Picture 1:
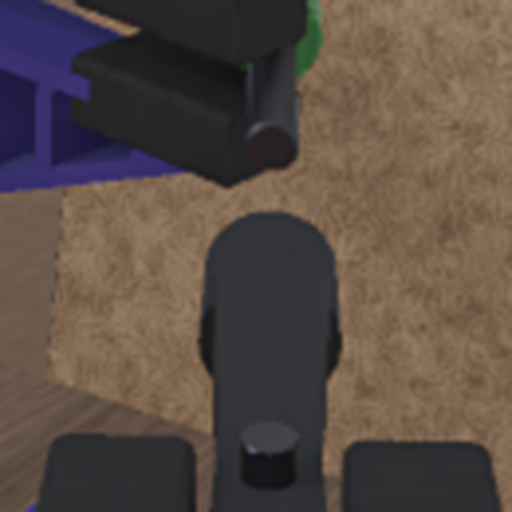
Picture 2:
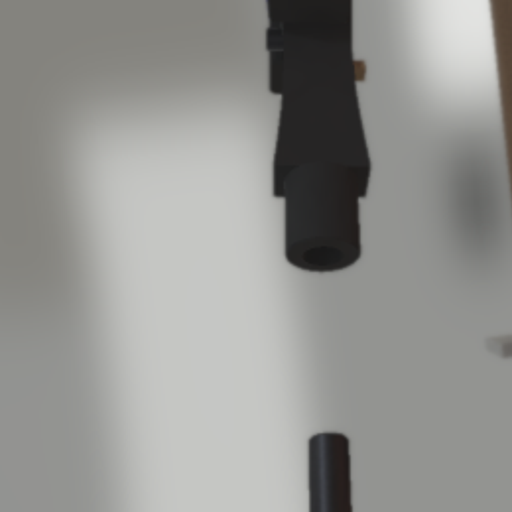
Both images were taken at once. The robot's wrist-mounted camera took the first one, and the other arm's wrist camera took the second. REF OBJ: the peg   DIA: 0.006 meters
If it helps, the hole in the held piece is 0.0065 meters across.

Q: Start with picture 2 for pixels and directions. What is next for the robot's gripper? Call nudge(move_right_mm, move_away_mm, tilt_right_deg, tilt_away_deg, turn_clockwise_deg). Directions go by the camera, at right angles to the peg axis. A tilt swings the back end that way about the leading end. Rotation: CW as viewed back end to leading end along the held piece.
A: nudge(0.0, 0.0, 0, 0, 0)
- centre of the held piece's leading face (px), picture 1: (270, 269)
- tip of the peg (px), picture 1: (271, 148)
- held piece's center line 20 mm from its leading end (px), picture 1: (269, 382)
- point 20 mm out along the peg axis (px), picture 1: (271, 227)
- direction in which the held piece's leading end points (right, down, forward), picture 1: [0.05, -0.30, 0.95]
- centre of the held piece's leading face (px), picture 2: (323, 256)
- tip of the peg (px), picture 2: (328, 436)
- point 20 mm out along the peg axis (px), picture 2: (324, 309)
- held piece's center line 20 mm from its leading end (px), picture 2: (319, 148)
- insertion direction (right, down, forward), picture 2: [0.03, 0.93, -0.37]
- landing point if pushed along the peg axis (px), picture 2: (328, 436)
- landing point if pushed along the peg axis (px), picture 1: (271, 148)
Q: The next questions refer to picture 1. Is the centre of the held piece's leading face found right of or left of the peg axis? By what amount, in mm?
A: 0 mm
